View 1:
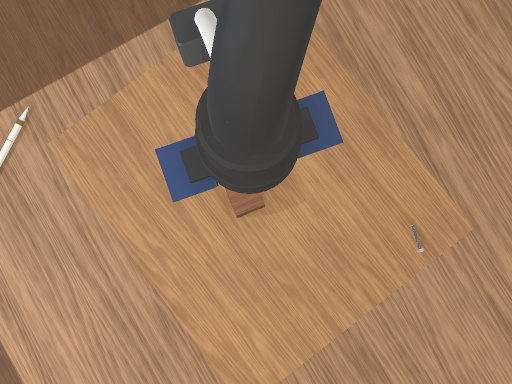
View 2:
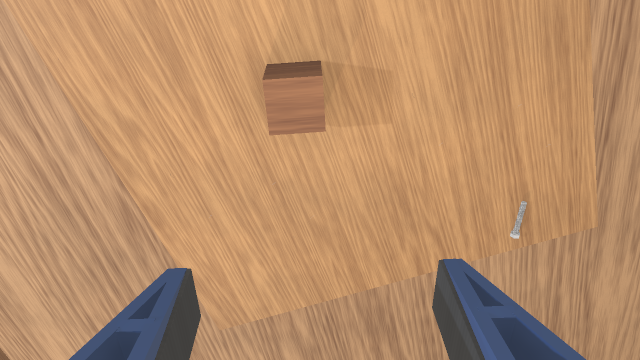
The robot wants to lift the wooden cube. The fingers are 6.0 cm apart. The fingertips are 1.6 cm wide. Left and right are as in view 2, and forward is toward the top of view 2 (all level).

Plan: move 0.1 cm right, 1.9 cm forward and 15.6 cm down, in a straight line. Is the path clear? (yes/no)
yes
